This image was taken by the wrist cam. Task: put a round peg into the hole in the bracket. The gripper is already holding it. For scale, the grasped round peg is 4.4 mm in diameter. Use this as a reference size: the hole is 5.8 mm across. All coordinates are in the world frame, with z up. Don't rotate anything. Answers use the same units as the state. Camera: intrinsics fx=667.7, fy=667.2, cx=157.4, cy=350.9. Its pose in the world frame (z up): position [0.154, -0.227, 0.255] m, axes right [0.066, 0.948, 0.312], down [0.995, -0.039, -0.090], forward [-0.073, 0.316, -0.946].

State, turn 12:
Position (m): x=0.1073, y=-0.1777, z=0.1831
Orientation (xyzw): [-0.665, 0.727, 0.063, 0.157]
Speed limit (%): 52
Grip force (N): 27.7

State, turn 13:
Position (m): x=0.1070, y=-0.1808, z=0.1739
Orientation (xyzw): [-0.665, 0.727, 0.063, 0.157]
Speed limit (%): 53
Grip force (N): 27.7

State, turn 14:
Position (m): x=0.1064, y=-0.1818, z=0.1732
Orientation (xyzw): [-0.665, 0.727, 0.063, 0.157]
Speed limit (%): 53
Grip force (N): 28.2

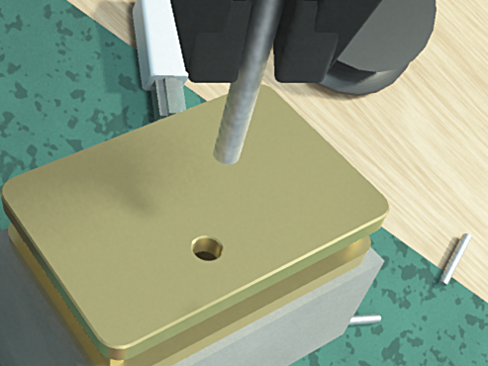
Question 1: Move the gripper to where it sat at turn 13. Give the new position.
x=0.1070, y=-0.1808, z=0.1739
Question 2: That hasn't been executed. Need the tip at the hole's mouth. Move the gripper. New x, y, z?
x=0.1167, y=-0.1772, z=0.1522
